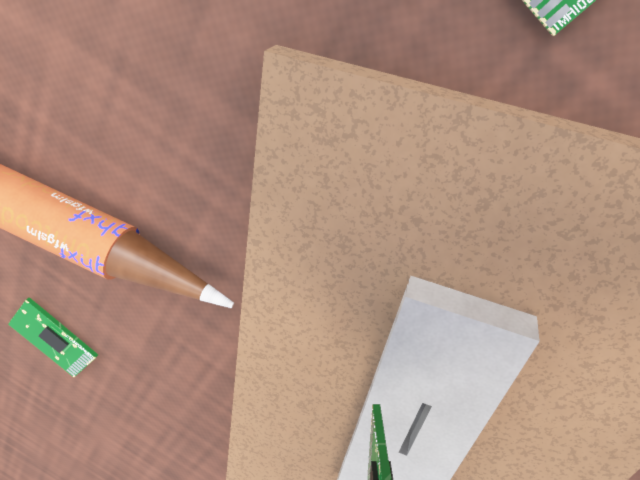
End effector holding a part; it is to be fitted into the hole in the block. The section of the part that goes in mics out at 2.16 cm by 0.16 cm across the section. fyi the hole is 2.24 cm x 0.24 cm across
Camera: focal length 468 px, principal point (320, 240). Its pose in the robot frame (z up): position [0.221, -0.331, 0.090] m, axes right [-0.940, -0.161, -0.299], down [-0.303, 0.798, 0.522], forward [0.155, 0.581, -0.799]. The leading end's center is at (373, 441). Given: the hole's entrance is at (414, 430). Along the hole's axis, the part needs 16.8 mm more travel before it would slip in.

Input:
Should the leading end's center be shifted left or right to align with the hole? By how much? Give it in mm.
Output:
8.4 mm right
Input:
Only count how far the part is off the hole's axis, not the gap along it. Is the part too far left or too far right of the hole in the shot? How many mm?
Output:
Left, 8.4 mm
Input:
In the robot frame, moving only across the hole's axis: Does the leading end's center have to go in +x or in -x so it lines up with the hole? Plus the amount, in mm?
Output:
10.6 mm -x
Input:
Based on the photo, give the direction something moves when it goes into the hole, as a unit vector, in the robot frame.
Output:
[0.00, 0.00, -1.00]
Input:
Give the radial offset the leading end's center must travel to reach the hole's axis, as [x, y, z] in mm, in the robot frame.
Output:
[-10.6, 14.6, 0.0]
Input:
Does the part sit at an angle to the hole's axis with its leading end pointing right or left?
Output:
Left
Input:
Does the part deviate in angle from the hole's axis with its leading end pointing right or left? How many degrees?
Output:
17° left
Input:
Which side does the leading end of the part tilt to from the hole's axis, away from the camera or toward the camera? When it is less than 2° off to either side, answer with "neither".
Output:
Away
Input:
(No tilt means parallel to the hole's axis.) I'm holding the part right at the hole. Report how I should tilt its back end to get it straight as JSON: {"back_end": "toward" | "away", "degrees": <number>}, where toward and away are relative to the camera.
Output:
{"back_end": "away", "degrees": 7}
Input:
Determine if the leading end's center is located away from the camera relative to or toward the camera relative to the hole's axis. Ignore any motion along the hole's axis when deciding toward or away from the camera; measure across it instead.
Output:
Toward
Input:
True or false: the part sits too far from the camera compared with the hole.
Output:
False
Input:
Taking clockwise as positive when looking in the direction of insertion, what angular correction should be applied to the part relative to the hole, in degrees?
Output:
11°
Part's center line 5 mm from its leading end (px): (375, 462)
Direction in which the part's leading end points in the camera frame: [0.00, -0.45, 0.89]
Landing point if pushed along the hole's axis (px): (388, 380)
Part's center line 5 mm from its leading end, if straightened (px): (368, 462)
